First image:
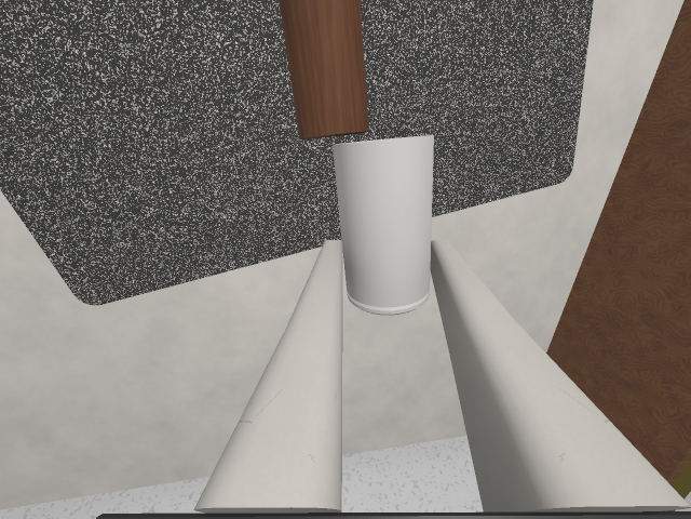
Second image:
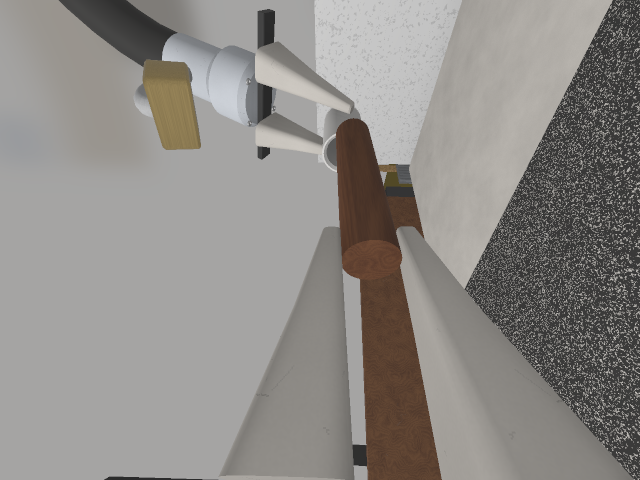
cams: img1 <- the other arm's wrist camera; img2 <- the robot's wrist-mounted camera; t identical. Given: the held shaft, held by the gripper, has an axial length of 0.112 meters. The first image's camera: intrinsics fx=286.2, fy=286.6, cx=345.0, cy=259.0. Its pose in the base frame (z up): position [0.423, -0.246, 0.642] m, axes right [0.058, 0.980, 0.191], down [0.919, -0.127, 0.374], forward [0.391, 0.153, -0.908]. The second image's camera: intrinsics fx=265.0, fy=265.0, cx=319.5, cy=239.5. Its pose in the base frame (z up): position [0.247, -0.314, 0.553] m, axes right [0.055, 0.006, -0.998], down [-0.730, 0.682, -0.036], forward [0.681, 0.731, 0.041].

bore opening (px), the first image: (382, 139)
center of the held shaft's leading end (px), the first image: (334, 135)
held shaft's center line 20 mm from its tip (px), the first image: (326, 63)
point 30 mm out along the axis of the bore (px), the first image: (377, 24)
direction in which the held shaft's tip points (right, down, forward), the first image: [0.11, 0.92, 0.37]
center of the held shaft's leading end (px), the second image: (352, 135)
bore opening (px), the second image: (344, 153)
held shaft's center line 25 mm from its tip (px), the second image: (355, 152)
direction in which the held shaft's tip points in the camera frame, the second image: [0.02, -0.70, 0.71]
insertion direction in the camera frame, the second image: [0.04, -0.71, 0.70]
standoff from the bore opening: 2.6 mm
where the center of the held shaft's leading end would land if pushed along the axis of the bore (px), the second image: (352, 133)
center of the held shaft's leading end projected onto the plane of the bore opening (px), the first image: (335, 144)
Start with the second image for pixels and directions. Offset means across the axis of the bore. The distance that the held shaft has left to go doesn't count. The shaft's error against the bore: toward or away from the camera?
Toward
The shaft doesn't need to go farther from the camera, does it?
Yes, it does.
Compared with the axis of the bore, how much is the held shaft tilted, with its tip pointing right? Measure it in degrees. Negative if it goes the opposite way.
-1
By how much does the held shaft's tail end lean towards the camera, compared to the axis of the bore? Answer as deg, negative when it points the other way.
1
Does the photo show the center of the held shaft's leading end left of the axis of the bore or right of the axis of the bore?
right
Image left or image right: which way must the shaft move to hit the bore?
Image left
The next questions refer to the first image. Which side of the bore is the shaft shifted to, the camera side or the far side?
The far side, 1.2 mm.
